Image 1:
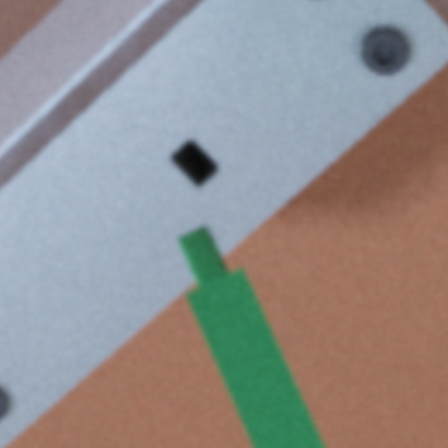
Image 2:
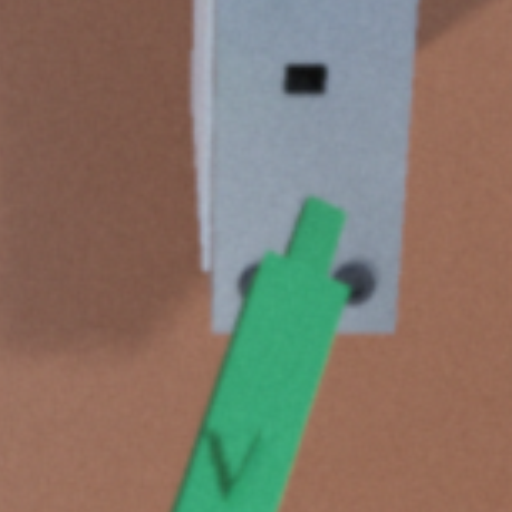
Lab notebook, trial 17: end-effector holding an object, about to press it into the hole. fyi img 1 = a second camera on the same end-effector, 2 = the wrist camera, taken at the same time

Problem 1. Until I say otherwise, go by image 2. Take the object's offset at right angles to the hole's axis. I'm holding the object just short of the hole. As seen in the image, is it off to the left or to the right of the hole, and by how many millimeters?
To the left, 1.0 mm

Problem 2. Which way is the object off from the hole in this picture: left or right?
left

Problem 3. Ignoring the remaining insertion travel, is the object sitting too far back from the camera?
Yes.

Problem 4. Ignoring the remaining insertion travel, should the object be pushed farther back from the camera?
No.

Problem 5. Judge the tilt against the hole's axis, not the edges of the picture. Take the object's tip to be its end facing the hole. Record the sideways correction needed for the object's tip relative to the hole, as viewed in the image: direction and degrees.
Left, 15°

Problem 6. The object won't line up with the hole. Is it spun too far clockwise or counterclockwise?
It's spun 22° too far clockwise.

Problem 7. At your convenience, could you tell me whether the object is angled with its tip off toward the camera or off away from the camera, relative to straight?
Toward

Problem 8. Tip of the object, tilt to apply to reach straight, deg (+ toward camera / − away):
-6°
